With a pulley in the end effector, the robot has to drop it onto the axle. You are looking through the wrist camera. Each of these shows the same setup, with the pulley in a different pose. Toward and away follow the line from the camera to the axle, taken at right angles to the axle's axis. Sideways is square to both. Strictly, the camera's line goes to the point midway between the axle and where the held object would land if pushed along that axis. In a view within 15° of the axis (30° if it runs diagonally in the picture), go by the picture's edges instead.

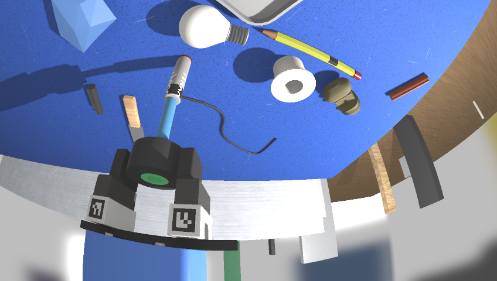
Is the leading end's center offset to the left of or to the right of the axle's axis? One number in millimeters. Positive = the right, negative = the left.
0
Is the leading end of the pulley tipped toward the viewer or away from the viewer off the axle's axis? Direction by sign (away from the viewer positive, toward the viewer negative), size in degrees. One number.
2.7

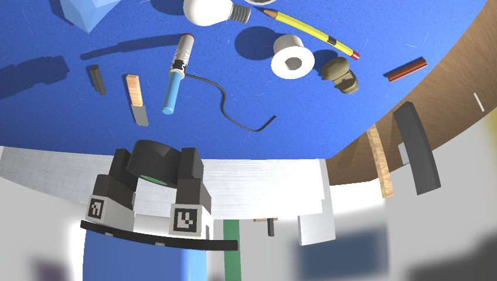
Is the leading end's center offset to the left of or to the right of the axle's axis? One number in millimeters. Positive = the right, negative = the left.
2

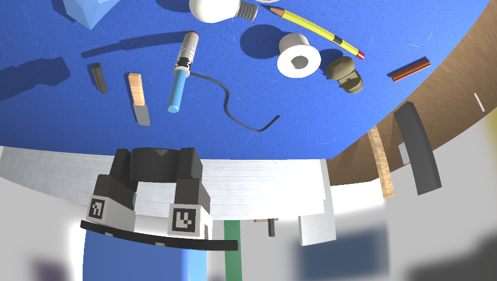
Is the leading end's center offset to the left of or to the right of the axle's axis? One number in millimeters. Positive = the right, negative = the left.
-4
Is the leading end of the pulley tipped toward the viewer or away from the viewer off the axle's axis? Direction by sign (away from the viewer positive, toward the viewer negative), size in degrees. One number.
-13.8

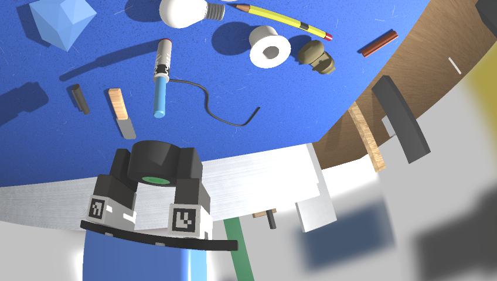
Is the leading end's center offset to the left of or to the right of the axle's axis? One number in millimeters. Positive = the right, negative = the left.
1

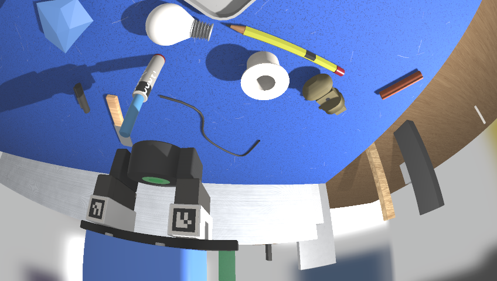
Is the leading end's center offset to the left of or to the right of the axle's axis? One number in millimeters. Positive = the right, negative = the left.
30
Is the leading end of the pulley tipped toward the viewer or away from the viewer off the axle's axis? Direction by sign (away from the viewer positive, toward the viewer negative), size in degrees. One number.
-5.0

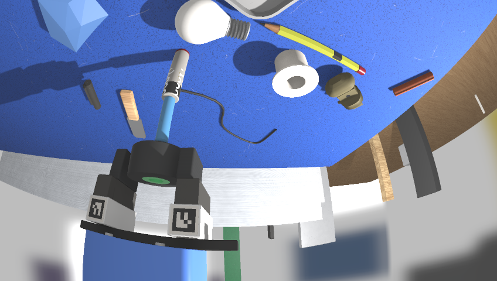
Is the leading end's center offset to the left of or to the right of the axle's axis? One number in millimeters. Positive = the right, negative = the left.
0
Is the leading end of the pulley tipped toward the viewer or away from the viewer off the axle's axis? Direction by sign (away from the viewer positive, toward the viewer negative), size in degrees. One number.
0.0

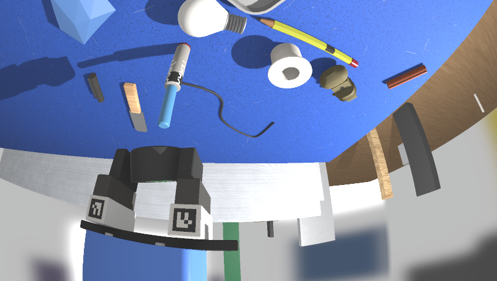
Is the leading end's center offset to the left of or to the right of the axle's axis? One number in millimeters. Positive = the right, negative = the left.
-1
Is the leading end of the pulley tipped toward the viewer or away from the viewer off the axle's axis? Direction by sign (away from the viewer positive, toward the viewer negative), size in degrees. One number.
-9.2
